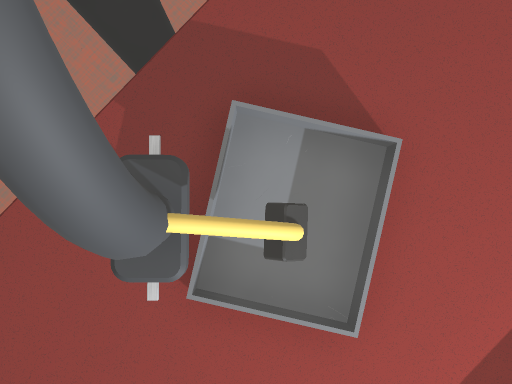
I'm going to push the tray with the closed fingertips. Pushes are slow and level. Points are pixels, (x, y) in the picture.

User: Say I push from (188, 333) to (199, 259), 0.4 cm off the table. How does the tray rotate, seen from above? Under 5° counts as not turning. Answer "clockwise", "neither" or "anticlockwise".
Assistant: clockwise
